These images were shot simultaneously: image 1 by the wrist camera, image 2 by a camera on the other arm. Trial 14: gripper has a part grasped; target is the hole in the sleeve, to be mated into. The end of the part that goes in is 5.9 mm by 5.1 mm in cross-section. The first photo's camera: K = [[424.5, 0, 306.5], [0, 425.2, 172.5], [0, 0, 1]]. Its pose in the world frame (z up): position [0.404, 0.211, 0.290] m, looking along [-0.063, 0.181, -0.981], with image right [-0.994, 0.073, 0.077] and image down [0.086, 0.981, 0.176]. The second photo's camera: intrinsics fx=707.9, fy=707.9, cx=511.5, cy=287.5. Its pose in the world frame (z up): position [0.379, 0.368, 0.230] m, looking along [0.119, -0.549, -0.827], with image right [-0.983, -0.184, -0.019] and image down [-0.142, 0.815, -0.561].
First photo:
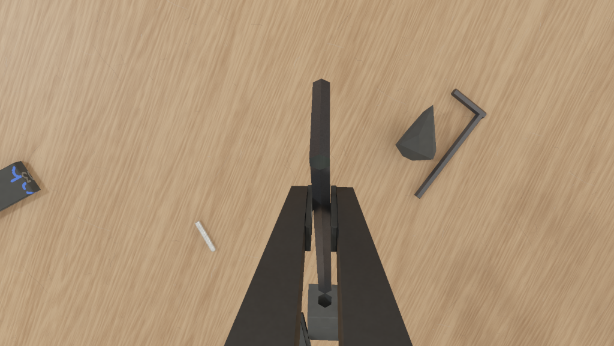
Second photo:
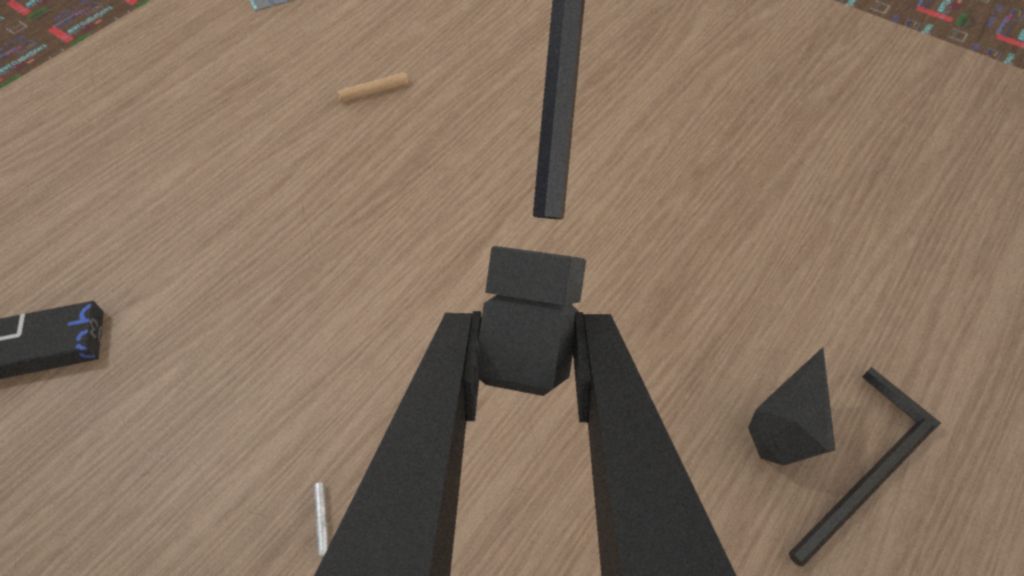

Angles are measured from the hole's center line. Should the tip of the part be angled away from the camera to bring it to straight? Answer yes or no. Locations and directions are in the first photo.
no
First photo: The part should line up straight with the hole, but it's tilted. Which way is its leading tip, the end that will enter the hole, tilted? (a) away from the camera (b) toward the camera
a
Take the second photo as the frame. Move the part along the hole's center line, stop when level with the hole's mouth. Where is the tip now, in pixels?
(543, 252)
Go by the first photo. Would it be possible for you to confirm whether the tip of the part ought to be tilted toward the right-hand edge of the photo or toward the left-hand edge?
It ought to be tilted toward the left-hand edge.
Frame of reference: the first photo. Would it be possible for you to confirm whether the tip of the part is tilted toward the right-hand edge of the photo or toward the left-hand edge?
It is tilted toward the right-hand edge.
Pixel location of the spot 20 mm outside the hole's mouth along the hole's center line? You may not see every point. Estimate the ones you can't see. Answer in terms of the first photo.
(326, 275)
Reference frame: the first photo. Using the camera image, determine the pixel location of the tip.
(324, 287)
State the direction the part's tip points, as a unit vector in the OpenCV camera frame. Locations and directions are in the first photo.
[0.05, 0.64, 0.76]
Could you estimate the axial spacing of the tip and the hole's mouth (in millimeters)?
6.1 mm
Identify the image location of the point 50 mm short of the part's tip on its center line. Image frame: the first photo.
(322, 215)
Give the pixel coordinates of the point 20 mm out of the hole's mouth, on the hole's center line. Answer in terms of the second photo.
(556, 138)
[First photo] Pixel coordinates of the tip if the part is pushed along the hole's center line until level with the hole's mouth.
(324, 294)
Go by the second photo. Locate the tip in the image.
(548, 218)
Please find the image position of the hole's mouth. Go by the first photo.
(325, 300)
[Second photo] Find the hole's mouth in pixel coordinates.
(541, 252)
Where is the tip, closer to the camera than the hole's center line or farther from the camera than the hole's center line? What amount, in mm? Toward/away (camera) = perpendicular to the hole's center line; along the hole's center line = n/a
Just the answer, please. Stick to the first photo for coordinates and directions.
Farther, 2.6 mm
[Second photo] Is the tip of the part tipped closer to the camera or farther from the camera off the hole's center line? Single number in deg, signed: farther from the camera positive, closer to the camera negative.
2
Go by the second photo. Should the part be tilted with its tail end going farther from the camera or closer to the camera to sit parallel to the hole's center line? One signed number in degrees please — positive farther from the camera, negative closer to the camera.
2
